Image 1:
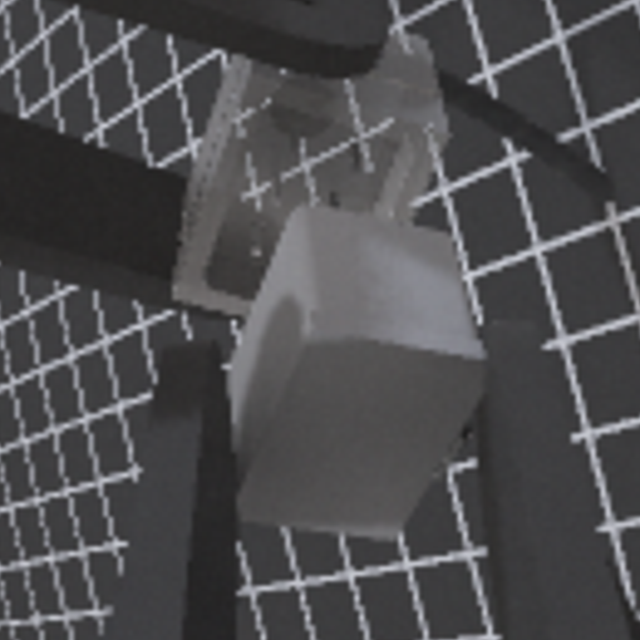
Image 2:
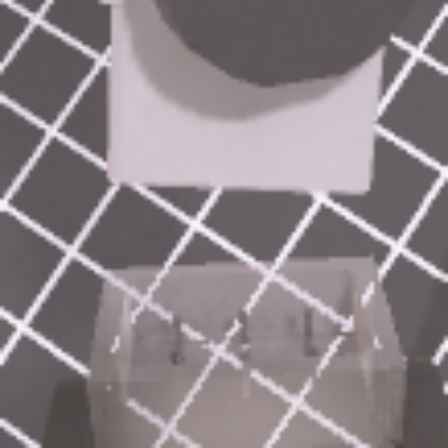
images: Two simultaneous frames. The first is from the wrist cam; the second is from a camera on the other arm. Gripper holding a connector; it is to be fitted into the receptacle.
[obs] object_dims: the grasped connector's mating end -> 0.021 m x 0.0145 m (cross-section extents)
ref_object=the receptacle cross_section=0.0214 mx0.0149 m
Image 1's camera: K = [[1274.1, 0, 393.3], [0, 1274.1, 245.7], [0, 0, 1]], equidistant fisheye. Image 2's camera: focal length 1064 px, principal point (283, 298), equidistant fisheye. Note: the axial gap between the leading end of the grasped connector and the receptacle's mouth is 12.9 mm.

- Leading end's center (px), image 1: (337, 306)
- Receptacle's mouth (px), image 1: (305, 219)
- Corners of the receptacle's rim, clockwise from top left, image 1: (266, 101), (419, 148), (341, 325), (199, 286)
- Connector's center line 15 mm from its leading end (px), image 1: (355, 434)
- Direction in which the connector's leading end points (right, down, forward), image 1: [-0.13, -0.64, 0.75]
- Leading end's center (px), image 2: (236, 164)
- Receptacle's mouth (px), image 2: (242, 314)
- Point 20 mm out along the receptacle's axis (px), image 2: (232, 95)
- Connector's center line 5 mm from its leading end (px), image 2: (240, 106)
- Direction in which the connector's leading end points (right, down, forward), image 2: [-0.07, 0.92, 0.39]
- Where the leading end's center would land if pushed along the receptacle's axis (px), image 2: (243, 298)
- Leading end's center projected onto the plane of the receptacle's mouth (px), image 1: (332, 228)

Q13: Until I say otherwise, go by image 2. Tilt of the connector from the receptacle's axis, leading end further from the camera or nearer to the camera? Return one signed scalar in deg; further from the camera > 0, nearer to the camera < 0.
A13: -6

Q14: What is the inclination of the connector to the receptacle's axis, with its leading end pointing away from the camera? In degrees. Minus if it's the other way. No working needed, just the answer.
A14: -6

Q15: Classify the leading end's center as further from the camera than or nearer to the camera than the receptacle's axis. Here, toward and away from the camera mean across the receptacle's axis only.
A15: Further

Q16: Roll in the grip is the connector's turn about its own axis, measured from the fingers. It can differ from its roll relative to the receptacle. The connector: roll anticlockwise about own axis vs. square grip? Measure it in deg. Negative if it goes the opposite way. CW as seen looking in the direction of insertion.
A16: -22

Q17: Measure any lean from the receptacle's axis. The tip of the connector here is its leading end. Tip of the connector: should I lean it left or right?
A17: Right.

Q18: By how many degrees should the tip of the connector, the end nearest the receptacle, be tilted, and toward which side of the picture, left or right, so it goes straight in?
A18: 6° to the right

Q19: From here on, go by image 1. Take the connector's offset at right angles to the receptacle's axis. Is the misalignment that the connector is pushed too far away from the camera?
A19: Yes

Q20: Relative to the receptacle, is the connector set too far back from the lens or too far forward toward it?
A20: Too far back from the lens, 1 mm.
